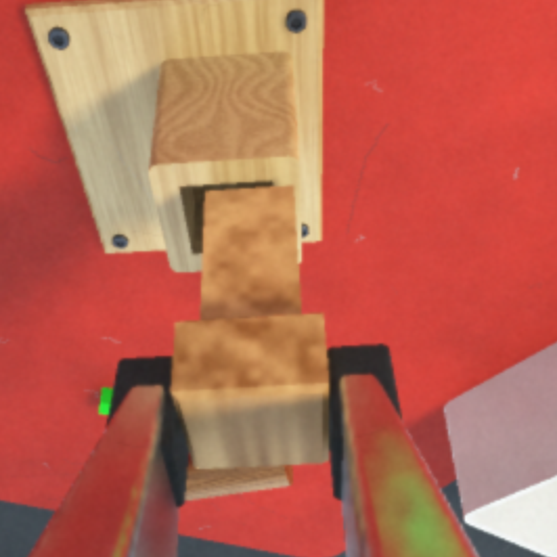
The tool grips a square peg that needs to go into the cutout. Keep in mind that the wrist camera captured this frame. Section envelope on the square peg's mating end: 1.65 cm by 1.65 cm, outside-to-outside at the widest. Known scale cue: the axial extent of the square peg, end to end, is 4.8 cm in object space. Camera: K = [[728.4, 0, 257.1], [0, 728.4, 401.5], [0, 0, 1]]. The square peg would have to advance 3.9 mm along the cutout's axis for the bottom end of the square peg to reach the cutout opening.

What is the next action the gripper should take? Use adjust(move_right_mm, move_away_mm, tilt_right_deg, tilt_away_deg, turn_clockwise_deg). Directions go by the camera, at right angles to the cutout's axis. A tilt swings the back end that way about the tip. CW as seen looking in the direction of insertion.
adjust(-4.5, 2.9, 0, 0, 1)
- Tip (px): [253, 222]
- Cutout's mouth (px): [230, 219]
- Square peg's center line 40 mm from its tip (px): [255, 391]
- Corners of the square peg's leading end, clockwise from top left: [205, 191], [294, 185], [296, 250], [216, 255]
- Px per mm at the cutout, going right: 5.0
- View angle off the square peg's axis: 42°
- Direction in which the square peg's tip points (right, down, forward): [-0.01, -0.83, 0.55]
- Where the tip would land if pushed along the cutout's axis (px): [252, 208]
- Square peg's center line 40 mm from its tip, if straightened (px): [255, 391]
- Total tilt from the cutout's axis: 0°
